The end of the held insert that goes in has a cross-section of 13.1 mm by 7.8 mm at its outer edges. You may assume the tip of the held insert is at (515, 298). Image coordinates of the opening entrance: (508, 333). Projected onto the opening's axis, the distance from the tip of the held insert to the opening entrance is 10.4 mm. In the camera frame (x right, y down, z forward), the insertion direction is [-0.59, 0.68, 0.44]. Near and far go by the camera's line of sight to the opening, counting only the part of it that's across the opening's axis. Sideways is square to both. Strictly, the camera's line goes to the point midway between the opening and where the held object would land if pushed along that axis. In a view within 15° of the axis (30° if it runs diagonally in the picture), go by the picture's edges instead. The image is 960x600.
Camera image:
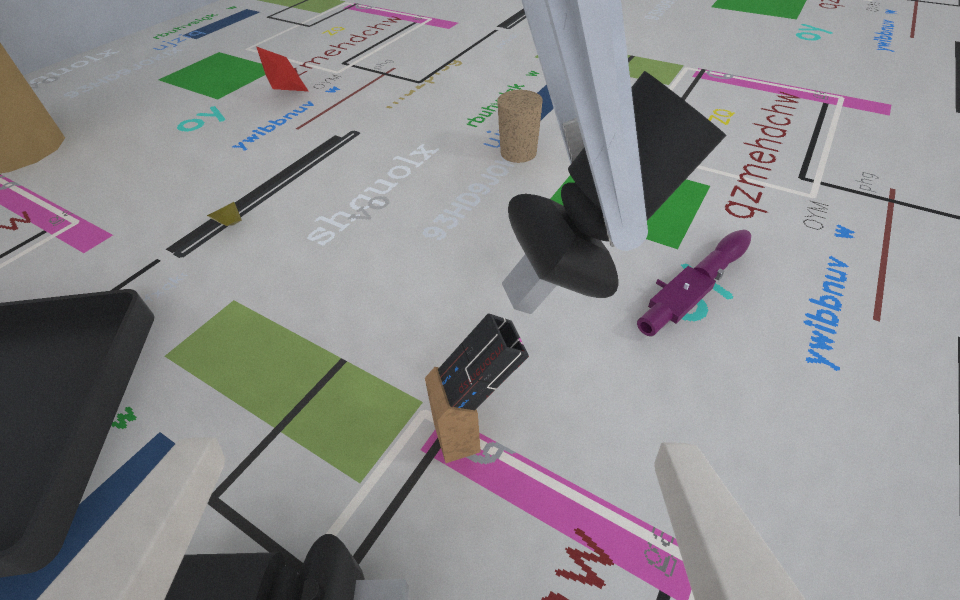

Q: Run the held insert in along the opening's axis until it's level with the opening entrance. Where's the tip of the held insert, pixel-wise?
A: (497, 318)

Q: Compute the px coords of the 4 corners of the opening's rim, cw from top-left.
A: (494, 317), (510, 322), (524, 350), (507, 346)

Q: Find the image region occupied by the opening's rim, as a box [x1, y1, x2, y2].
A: [494, 317, 524, 350]

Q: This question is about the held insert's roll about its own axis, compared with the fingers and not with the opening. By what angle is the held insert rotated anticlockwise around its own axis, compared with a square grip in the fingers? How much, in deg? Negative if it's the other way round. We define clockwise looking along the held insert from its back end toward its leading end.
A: 14

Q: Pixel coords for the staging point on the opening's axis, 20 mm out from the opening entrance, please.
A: (546, 294)

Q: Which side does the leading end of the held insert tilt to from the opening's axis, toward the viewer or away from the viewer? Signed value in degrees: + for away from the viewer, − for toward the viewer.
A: 2

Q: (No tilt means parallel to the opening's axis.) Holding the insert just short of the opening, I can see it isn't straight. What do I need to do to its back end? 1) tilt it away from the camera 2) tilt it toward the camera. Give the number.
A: 1

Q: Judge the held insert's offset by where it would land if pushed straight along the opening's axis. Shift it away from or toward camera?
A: Toward

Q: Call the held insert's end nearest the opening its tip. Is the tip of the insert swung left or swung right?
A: It's swung right.

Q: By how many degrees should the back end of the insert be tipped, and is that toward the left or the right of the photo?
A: 2°, toward the right.

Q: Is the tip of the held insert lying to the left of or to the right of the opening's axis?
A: Left

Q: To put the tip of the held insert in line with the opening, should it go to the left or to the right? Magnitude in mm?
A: 6 mm right

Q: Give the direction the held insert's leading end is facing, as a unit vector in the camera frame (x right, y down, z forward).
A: [-0.56, 0.69, 0.46]

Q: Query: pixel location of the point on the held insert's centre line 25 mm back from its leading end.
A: (561, 245)
